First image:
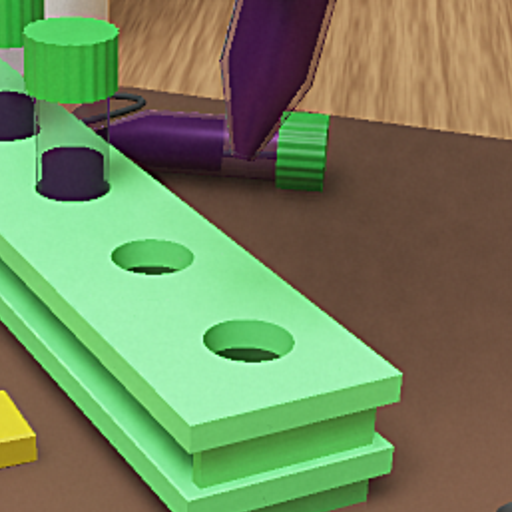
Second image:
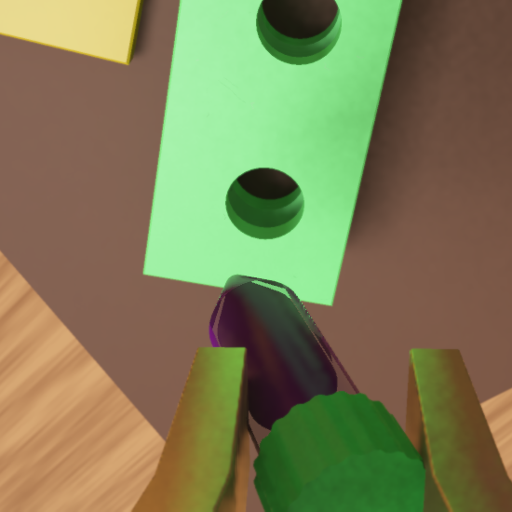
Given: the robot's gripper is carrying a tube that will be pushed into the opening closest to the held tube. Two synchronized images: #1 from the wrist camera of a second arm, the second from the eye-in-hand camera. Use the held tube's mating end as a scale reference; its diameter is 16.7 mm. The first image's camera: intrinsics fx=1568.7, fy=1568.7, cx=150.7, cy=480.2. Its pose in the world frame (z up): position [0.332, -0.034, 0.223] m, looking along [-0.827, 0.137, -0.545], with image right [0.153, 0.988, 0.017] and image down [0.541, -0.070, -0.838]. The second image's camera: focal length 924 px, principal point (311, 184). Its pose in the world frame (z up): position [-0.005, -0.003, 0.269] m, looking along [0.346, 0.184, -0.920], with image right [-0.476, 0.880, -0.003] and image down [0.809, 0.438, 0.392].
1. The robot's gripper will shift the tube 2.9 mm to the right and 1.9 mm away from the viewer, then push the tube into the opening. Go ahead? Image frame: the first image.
Not yet. Swing the tube's tail end 13° to the left and 13° toward the viewer, pivoting on its tip. Then make that move, and slide it straight in.
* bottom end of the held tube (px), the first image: (242, 158)
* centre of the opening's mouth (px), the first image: (248, 340)
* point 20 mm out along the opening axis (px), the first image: (254, 243)
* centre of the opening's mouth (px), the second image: (264, 204)
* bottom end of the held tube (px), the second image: (236, 284)
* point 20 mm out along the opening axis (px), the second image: (260, 245)
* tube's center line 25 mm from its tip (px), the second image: (273, 354)
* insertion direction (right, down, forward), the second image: [0.00, -0.39, 0.92]
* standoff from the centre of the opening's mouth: 37.1 mm
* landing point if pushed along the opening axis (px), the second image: (249, 201)
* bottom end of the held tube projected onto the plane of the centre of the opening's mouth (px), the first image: (233, 344)
